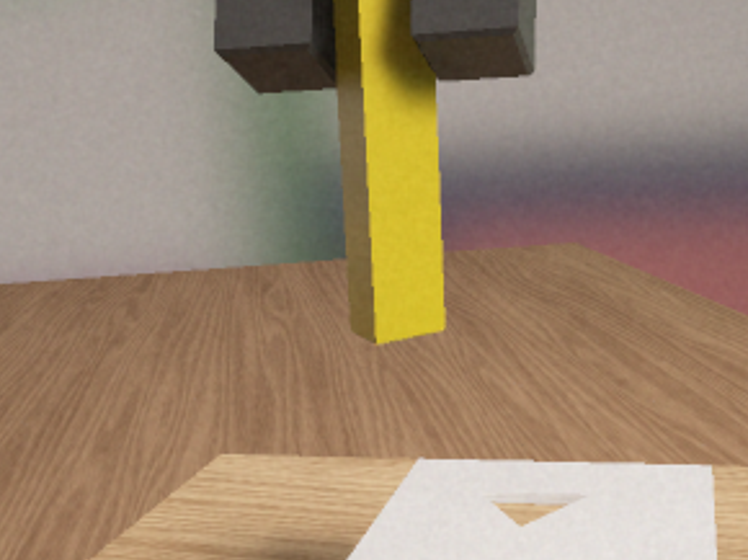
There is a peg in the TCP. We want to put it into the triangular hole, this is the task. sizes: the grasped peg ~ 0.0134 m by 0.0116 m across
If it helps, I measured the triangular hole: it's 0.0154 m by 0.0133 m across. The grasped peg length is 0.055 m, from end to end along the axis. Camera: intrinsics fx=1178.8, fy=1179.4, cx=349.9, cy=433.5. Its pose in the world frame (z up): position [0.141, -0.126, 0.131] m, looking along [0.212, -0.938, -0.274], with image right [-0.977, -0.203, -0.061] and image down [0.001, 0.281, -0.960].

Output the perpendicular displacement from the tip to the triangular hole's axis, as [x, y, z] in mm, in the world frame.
[-18.2, 1.3, 0.0]
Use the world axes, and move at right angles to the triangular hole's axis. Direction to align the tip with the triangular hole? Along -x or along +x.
-x
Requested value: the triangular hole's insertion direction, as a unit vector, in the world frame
[0.00, 0.00, -1.00]
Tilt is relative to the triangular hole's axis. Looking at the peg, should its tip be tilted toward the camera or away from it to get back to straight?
away
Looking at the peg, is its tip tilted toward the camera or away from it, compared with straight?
toward
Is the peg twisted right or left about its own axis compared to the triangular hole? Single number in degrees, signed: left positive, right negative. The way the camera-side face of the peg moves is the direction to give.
0
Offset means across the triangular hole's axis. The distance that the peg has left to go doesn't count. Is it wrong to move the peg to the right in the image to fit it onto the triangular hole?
No
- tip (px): (390, 336)
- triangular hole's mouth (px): (529, 504)
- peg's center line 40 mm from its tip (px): (375, 24)
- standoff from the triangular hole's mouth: 2.33 cm
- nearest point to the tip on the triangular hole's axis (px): (526, 335)
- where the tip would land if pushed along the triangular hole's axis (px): (399, 499)
